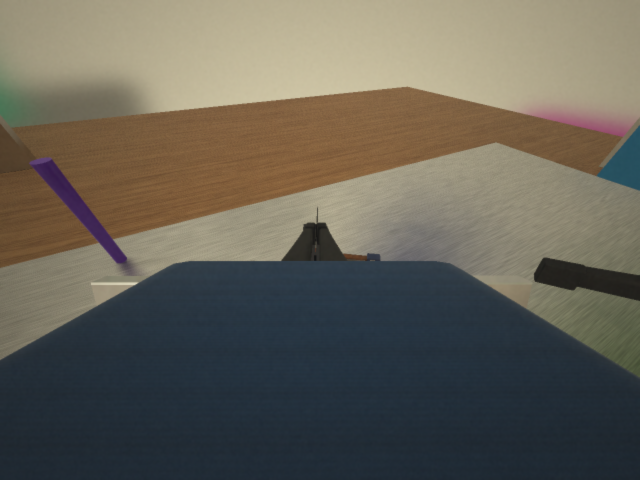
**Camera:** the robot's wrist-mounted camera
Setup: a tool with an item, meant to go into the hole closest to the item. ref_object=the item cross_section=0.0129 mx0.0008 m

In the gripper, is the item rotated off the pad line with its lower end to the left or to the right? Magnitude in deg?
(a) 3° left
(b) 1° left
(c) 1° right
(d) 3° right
a

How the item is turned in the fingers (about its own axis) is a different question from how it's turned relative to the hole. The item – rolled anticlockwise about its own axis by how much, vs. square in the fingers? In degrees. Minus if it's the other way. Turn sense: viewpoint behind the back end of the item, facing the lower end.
0

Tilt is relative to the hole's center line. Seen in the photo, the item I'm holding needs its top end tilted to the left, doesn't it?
Yes

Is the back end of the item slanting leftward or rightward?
It slants rightward.

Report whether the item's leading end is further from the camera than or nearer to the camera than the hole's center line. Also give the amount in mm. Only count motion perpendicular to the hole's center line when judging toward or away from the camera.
further, 4.9 mm

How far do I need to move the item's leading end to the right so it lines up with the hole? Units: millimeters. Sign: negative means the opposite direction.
-0.4
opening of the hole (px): (315,261)
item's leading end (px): (315,245)
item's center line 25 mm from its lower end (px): (317,218)
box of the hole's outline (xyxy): [313, 255, 316, 268]
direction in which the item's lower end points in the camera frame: [-0.06, 0.74, 0.67]
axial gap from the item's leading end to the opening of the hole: 11.8 mm
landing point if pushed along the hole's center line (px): (315,257)
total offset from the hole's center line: 4.9 mm
